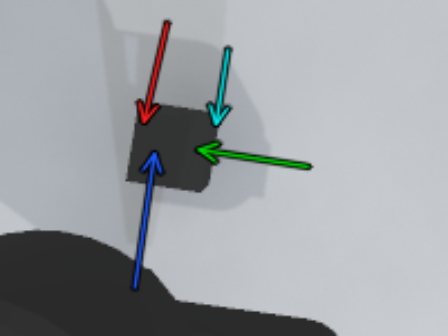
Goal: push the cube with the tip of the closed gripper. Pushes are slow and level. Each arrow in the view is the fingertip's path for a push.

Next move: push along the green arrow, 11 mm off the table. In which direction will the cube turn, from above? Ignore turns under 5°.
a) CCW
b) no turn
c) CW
b
